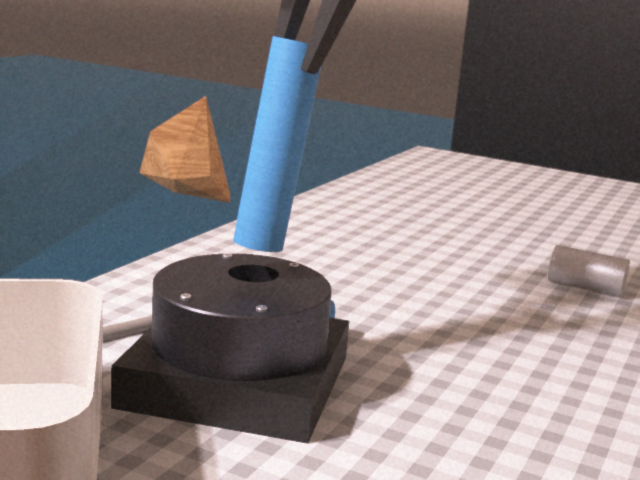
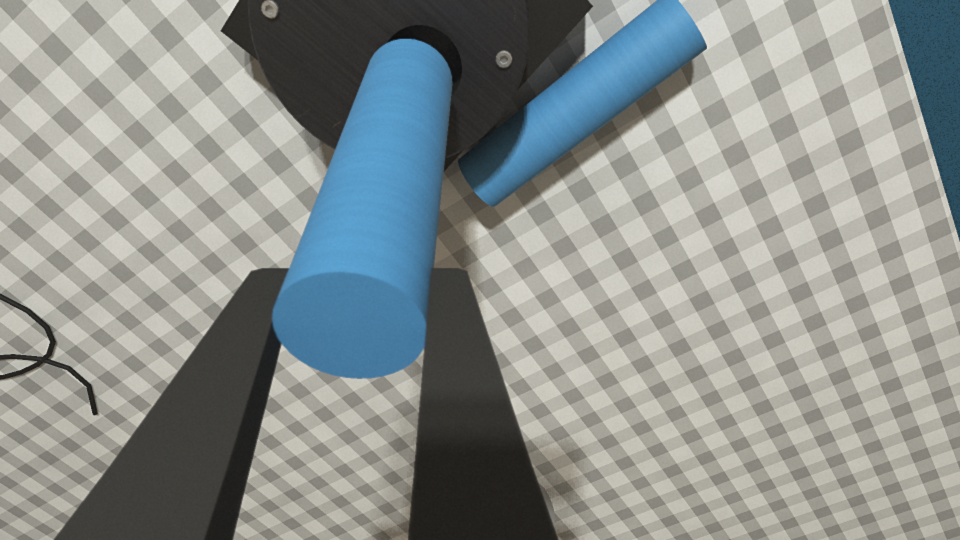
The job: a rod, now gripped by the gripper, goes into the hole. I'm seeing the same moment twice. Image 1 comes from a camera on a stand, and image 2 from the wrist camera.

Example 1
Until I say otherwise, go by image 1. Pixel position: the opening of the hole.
[253, 273]
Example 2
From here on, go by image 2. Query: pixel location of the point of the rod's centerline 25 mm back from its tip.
[400, 119]
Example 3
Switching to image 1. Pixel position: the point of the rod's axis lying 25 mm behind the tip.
[267, 197]
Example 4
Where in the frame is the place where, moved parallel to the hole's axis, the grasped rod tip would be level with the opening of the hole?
[256, 274]
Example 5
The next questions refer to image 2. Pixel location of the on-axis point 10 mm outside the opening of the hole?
[417, 75]
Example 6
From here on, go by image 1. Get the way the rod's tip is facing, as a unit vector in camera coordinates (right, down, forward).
[-0.21, 0.96, 0.20]
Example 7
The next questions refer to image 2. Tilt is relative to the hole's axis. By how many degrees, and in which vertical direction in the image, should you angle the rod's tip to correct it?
9° down
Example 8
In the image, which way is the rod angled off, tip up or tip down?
Tip up
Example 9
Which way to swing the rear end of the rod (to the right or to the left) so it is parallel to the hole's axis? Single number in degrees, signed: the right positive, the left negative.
-1
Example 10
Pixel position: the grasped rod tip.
[409, 82]
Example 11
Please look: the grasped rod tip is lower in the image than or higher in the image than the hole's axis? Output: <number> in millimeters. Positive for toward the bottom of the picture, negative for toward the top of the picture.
0.6
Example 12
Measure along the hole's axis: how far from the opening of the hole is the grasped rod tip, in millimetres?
15.9 mm
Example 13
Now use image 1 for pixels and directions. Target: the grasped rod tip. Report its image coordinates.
[258, 244]
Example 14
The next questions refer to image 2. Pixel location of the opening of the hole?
[421, 68]
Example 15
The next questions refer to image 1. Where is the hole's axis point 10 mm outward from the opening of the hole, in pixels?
[254, 254]
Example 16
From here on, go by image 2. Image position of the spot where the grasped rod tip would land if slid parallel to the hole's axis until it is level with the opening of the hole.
[416, 70]
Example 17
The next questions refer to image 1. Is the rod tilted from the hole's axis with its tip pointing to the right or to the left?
Left
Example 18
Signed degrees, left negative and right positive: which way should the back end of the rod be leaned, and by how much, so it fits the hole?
-8°
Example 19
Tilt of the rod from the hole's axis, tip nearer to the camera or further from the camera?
Nearer
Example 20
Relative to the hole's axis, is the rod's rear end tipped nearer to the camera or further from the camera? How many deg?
5 degrees further
